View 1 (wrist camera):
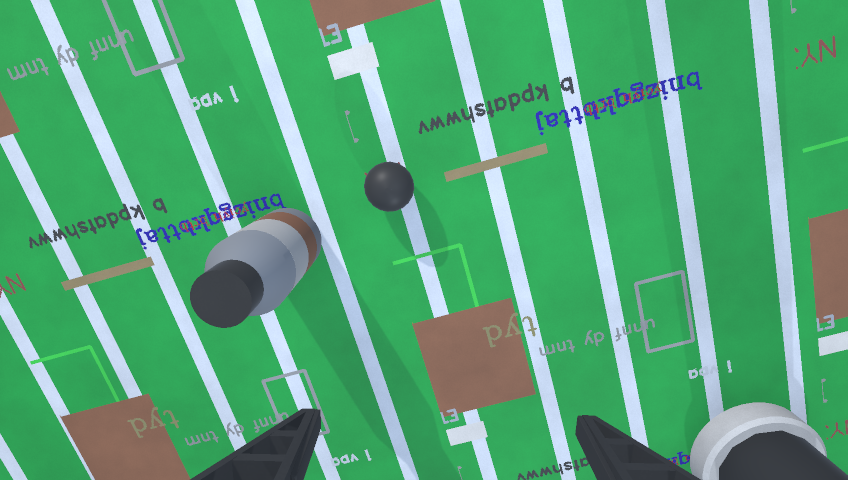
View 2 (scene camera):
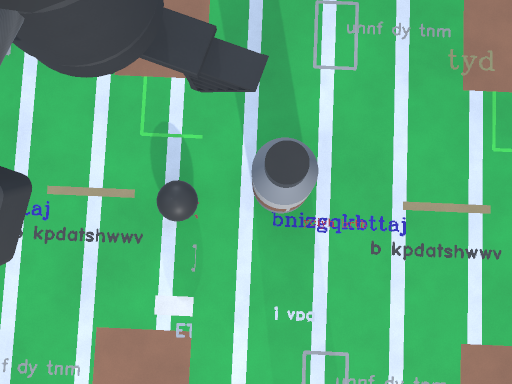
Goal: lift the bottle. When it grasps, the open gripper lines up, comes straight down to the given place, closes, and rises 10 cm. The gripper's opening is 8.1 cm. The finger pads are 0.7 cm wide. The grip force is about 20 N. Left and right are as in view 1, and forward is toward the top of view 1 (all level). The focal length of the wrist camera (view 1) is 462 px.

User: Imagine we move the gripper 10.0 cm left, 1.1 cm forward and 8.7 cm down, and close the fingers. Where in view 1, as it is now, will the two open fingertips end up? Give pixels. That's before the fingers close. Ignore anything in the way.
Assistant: (155, 288) and (319, 292)

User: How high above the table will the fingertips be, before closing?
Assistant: 8.9 cm

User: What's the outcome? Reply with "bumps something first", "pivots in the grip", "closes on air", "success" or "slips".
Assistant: success
